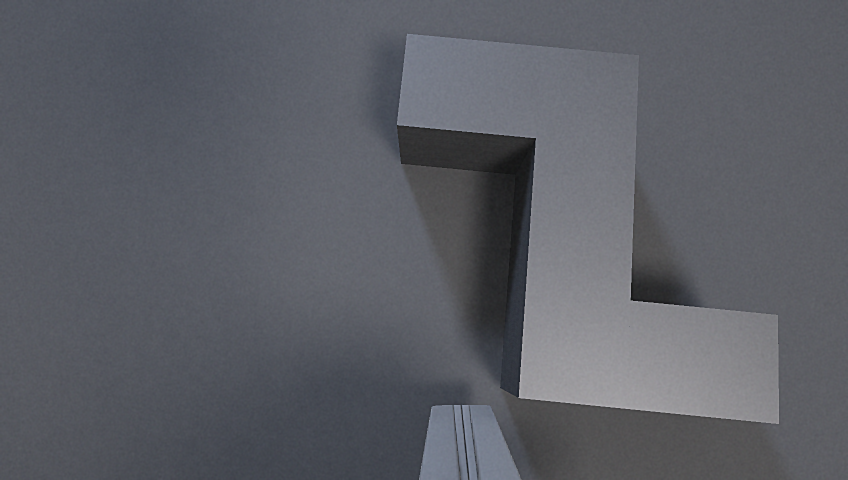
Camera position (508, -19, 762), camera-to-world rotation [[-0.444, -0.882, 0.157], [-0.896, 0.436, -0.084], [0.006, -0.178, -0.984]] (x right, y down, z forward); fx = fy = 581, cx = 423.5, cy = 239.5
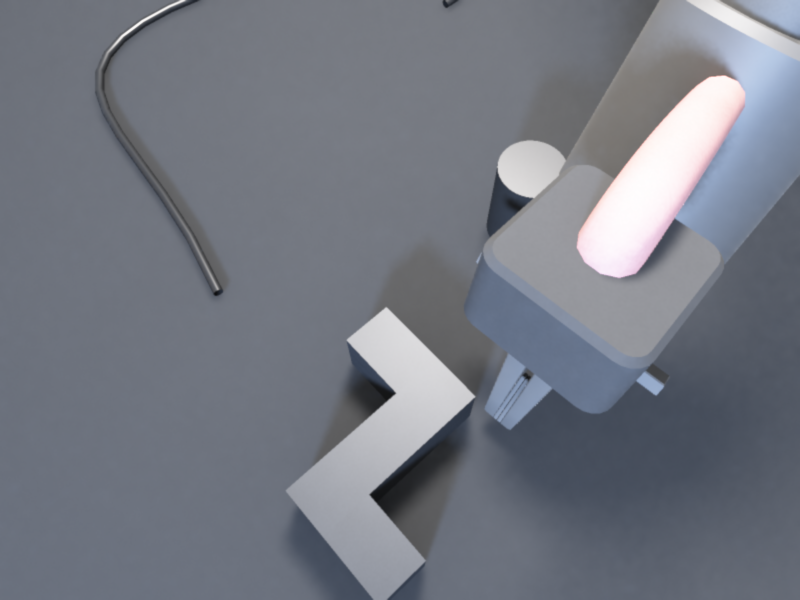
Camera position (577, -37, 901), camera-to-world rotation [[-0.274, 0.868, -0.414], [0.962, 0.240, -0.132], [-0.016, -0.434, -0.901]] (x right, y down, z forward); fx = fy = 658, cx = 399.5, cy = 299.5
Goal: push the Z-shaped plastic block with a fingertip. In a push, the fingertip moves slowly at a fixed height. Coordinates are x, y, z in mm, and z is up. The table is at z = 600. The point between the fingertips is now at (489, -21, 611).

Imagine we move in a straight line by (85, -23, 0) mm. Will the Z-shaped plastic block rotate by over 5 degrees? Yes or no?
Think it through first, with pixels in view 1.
The push goes from (461, 410) to (396, 86).
In view 1, it goes mostly up.
The center of mass is at (566, 230). Projected to the push's height, it's at (562, 232).
The push's line passes left of the center of mass.
Pushing up, left of the center of mass, turns it clockwise.
Answer: Yes

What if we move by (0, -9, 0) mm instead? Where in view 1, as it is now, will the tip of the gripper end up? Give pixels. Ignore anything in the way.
(491, 394)
